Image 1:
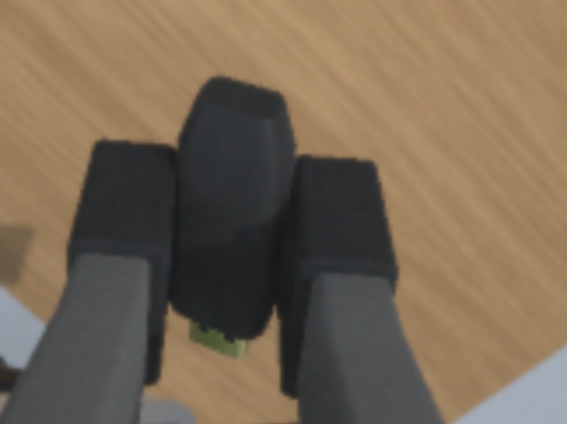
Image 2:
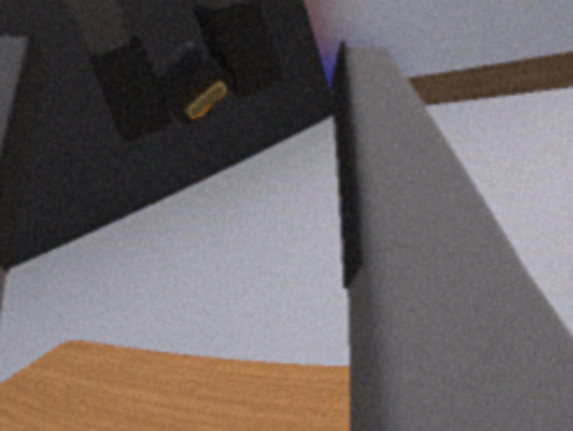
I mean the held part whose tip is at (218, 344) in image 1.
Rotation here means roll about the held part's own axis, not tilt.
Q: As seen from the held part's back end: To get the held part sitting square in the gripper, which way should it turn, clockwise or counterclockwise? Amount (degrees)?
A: counterclockwise, 21°

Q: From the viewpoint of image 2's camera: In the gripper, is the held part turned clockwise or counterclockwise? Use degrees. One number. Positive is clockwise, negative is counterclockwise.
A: -21

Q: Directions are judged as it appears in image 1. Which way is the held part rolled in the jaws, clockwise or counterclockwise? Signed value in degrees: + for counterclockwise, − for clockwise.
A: -21

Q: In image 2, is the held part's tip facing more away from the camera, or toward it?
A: toward
